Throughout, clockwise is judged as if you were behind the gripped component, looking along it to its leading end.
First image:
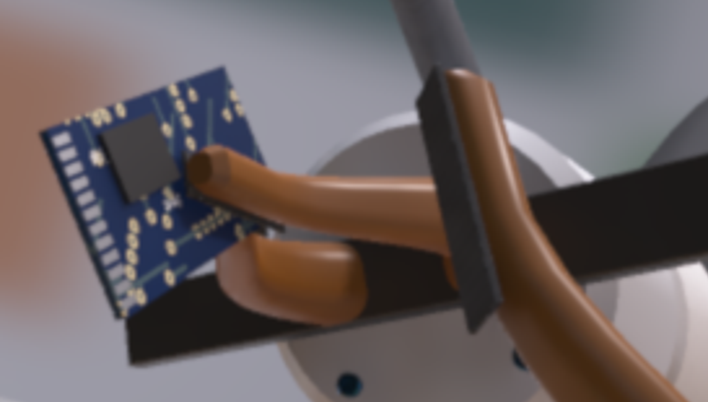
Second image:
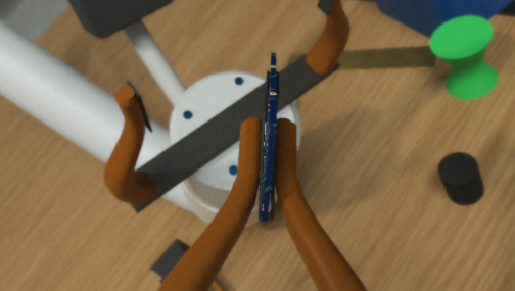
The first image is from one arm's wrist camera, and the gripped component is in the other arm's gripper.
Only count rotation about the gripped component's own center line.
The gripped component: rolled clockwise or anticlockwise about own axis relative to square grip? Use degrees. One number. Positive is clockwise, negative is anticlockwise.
3
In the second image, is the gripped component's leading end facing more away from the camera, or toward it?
away
